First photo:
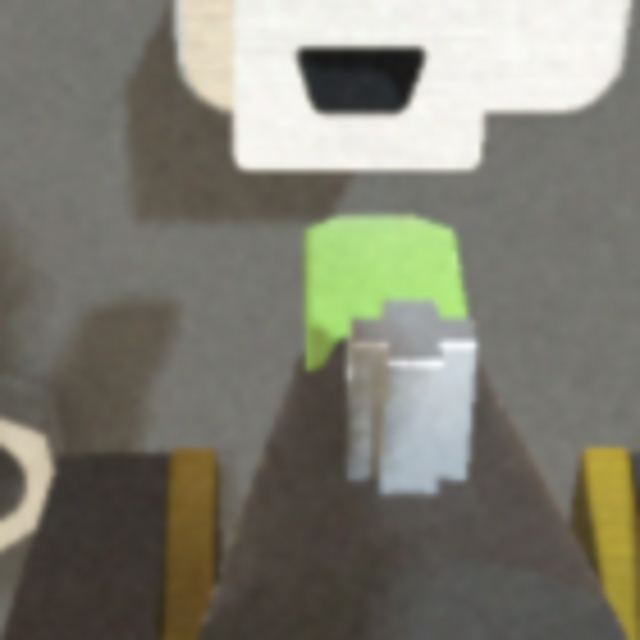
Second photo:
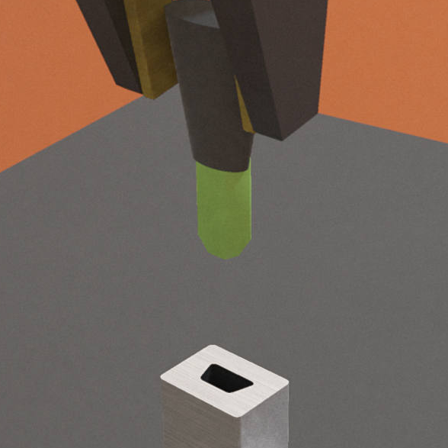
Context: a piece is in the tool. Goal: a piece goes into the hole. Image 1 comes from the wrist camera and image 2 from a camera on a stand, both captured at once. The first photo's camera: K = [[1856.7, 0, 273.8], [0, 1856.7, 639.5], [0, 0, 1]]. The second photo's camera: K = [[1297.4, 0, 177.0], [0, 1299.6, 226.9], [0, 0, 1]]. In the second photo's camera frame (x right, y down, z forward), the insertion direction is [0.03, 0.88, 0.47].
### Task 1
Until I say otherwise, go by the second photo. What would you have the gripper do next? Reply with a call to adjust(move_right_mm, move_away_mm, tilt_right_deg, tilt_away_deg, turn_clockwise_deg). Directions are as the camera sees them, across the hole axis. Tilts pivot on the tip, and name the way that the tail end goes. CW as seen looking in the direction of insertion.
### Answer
adjust(0.0, 0.0, 0, 0, 0)
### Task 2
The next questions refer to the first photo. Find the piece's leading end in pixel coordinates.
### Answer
[374, 238]
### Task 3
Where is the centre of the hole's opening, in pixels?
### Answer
[360, 80]
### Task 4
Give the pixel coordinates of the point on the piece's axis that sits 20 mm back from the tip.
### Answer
[390, 408]
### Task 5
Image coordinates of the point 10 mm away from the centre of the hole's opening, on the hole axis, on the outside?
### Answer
[365, 137]
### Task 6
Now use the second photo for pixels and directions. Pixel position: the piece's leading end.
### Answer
[221, 252]
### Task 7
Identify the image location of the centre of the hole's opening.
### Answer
[224, 379]
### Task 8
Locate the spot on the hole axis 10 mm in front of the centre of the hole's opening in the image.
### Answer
[223, 330]
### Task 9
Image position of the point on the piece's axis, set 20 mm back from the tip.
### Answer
[219, 141]
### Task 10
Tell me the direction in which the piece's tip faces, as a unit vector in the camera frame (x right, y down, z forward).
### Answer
[0.03, 0.88, 0.47]
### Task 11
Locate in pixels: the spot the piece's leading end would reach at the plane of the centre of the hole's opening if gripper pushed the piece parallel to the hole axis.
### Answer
[224, 379]
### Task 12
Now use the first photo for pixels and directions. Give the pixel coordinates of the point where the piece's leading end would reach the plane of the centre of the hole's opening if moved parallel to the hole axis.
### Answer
[360, 80]
